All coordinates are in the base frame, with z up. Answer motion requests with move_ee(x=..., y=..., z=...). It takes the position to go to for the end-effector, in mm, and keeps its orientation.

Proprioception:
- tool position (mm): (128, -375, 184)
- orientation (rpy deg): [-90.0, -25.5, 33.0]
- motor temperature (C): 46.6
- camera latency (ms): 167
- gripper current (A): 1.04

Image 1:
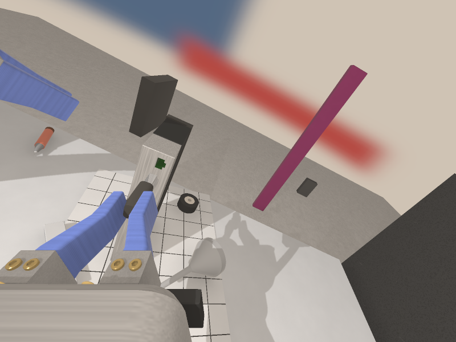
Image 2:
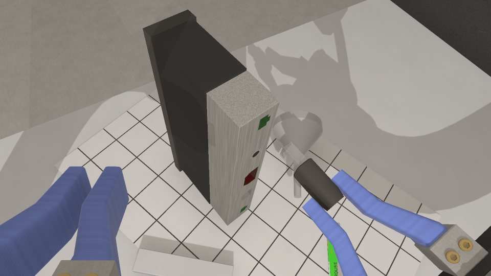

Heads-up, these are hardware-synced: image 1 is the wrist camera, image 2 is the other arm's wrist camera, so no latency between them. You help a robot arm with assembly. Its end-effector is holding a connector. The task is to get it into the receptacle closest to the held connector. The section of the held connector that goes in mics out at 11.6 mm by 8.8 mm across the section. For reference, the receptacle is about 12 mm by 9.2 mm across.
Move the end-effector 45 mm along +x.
move_ee(x=173, y=-375, z=184)
